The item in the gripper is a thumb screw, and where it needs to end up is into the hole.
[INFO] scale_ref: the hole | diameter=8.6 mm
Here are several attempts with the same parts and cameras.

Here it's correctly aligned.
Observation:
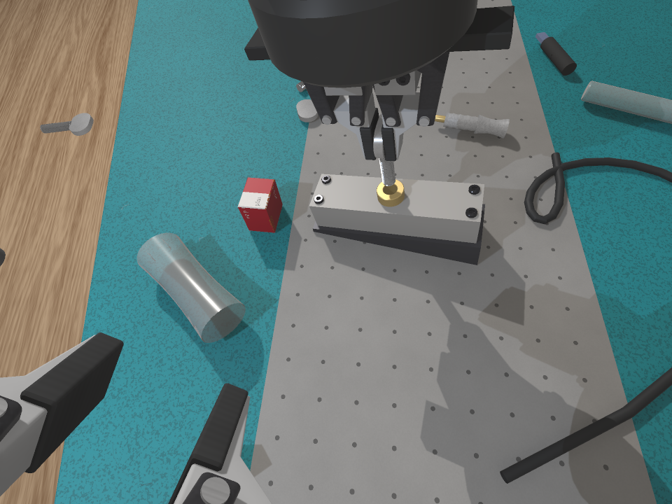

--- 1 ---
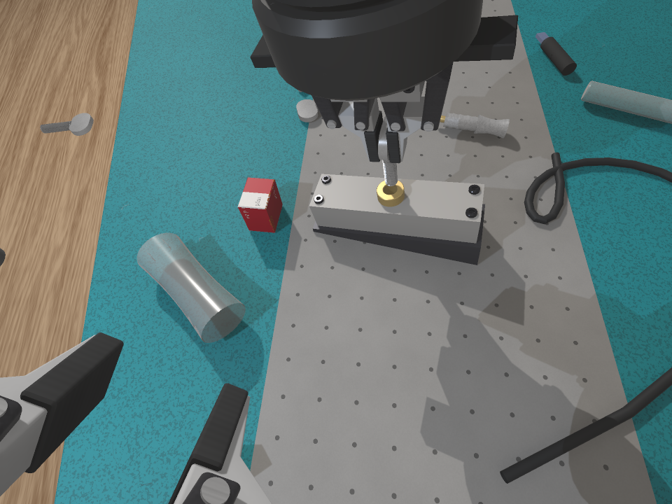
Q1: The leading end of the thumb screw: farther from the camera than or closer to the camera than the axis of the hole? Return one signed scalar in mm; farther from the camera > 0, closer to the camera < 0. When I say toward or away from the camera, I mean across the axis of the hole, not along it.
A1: 2.5

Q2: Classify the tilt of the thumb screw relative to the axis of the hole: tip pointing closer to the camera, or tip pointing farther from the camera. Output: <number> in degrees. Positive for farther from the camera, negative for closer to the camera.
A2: 2

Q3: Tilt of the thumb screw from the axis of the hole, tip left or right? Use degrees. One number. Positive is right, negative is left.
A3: -1

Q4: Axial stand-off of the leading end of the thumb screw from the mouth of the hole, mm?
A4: 3.8 mm

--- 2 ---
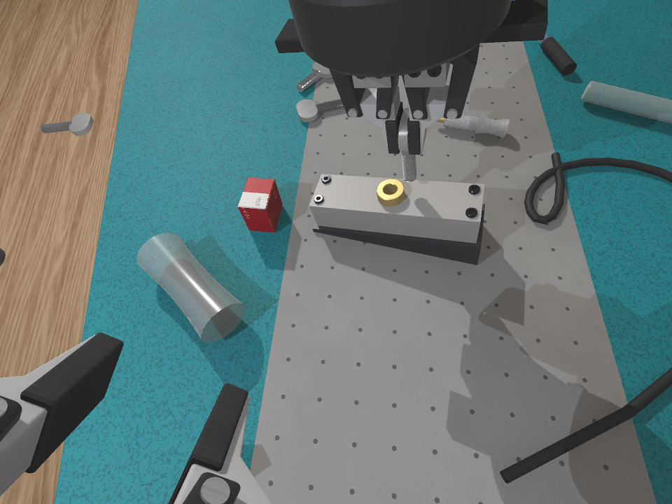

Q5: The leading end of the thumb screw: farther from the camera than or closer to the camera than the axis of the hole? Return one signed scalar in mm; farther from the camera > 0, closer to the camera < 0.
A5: 2.6

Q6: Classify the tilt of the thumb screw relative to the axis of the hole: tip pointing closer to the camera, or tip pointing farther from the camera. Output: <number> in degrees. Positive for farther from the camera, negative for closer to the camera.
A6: -3

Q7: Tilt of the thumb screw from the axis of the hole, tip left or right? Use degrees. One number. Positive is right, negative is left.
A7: 0

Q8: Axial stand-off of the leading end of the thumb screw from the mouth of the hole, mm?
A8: 4.8 mm

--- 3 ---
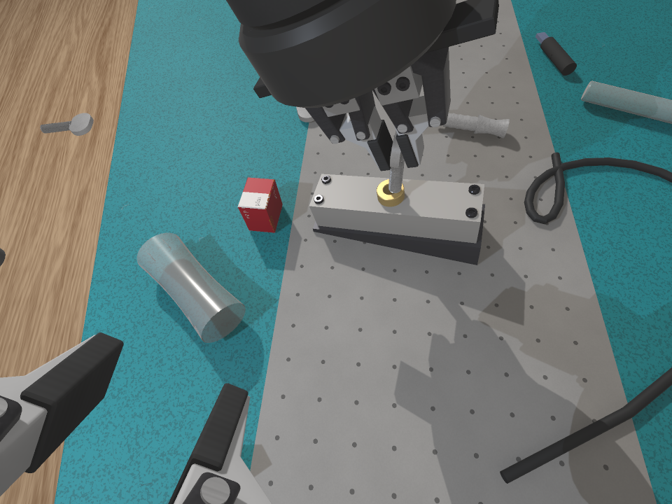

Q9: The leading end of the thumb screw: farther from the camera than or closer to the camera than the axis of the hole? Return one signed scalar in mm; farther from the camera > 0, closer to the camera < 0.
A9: -1.8

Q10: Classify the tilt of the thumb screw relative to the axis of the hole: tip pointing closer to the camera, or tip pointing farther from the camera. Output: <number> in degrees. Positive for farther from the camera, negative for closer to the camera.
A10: 2

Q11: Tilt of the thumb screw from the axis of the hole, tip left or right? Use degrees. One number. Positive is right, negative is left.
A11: -8

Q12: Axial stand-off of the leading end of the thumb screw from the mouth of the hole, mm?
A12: 1.8 mm
